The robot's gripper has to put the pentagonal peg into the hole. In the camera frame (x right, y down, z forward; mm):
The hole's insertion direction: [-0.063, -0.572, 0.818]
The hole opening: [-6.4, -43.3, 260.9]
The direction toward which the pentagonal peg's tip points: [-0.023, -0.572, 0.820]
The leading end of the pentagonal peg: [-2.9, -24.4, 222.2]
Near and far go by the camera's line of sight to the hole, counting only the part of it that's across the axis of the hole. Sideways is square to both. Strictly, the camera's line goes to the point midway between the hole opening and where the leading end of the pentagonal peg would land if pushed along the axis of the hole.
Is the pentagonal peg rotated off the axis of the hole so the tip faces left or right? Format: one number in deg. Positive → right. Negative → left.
2

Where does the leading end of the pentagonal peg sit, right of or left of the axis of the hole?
right

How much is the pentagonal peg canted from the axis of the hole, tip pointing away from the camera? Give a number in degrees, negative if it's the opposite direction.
0

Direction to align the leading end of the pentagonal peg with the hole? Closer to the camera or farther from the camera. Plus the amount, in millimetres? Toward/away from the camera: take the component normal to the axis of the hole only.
farther, 6.6 mm
